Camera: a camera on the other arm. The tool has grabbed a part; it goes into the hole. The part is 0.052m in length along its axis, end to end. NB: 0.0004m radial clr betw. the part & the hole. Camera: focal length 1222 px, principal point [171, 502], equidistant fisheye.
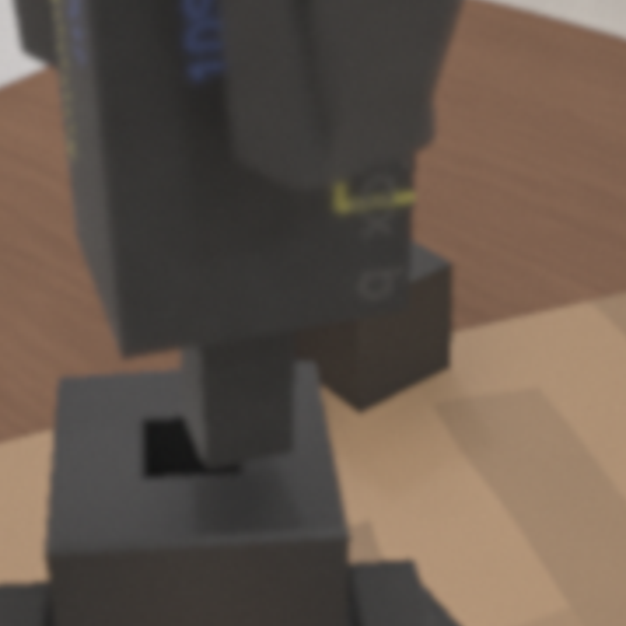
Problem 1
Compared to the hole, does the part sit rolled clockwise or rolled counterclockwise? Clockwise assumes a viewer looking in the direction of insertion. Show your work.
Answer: Across its tip, its midline runs from [194, 443] to [280, 427]
Matched to the hole, that would run from [193, 438] to [282, 432]
So it's rolled about 12° counterclockwise
Answer: Counterclockwise
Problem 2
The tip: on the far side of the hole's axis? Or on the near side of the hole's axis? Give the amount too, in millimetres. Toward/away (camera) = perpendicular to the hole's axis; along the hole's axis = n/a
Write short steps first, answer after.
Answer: Tip at [238, 435], hole at [191, 445]
Gap along the axis ≈ 2.2 mm
Pushed straight in, it lands at [238, 461]
Its miss has a component of 18.3 px to the near side
Scale that way ≈ 9.41 px/mm
Offset = 18.3 / 9.41 = 1.9 mm
Answer: 1.9 mm to the near side
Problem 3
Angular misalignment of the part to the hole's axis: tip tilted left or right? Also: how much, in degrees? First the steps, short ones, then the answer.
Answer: Tip at [238, 435]
20 mm back along its center line: [228, 149]
If it were straight, that would be at [228, 149]
The difference has a component of 0.0 px left
At about 18.12 px/mm, that's 0.0 / 18.12 = 0.0 mm
Its tail end leans asin(0.0 / 20) = 0° that way
Answer: 0 degrees
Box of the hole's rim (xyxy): [141, 413, 243, 479]
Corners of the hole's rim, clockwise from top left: [141, 419], [236, 413], [243, 473], [142, 479]
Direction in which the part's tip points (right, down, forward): [0.06, 0.76, 0.65]
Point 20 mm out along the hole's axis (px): [173, 172]
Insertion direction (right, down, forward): [0.06, 0.76, 0.65]
